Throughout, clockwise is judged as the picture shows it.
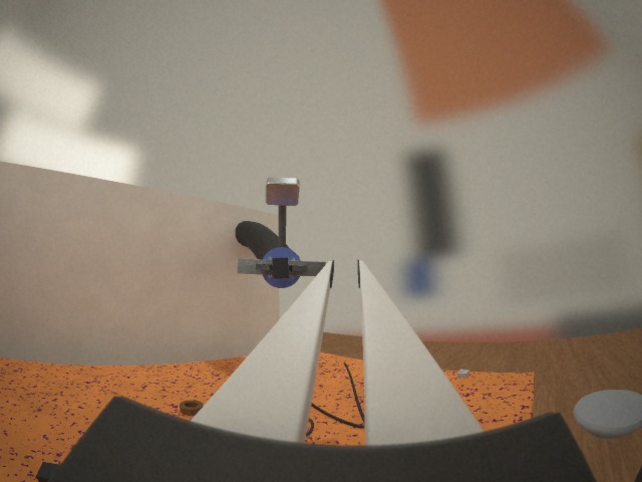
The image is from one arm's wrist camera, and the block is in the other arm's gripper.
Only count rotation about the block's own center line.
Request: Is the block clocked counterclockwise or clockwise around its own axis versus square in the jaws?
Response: counterclockwise
